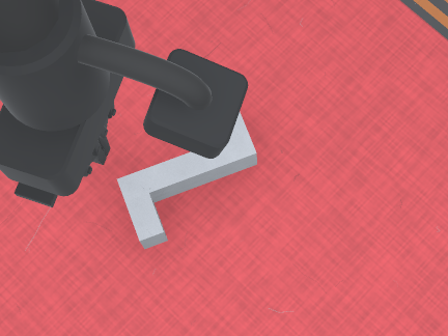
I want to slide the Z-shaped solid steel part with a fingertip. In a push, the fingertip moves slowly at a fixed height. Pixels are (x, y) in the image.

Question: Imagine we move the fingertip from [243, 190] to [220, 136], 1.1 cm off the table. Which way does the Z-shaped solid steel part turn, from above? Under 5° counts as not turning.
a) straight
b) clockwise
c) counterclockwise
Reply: c
